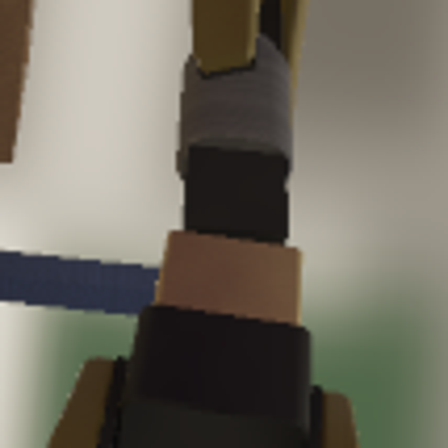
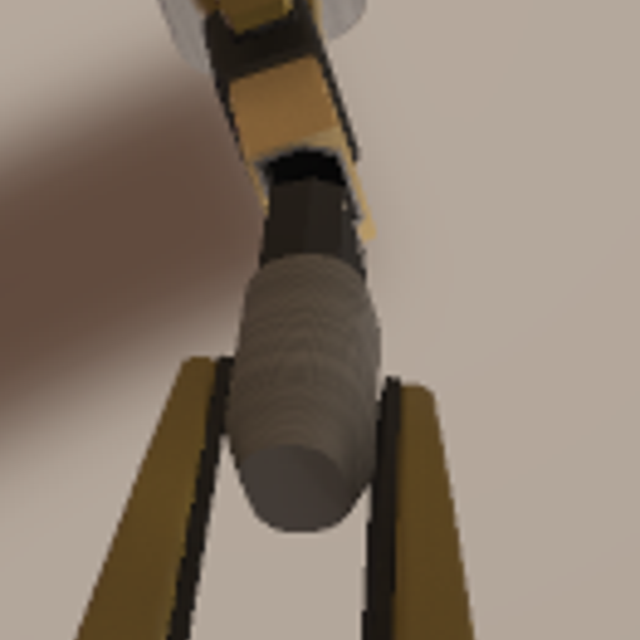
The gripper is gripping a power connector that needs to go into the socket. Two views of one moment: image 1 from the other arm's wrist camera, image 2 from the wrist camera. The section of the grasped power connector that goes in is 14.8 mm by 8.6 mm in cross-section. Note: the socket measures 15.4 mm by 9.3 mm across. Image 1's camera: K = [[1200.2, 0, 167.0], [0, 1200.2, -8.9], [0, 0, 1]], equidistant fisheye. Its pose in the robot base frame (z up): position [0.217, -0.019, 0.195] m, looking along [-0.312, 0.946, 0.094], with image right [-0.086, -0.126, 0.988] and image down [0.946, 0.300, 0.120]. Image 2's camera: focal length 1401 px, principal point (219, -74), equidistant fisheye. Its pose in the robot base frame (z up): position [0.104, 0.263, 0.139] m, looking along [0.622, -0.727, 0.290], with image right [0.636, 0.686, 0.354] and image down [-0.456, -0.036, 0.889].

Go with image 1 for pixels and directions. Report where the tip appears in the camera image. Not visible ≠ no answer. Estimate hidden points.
(232, 250)
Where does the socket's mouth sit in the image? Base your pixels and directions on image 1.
(229, 275)
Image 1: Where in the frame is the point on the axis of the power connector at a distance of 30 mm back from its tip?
(235, 108)
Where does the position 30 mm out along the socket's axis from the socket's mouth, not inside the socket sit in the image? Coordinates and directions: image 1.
(242, 161)
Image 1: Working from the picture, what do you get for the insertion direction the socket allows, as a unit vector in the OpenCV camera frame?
[-0.11, 0.40, -0.91]
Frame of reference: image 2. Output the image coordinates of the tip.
(322, 227)
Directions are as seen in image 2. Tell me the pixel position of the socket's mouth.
(313, 199)
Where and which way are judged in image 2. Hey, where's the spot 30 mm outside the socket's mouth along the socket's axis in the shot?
(361, 358)
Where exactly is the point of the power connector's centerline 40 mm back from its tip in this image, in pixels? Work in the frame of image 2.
(298, 463)
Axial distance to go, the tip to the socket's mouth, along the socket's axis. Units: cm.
0.59 cm
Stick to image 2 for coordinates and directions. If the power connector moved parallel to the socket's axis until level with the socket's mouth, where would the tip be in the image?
(313, 199)
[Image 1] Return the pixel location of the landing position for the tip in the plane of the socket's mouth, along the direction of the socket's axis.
(229, 275)
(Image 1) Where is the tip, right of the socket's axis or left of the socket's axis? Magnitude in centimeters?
0.00 cm
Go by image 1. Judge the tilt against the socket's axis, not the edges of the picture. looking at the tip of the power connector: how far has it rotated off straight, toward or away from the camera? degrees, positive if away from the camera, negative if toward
+13.0°
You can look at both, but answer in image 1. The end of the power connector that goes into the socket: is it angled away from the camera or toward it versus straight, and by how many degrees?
Away from the camera, 13.0°
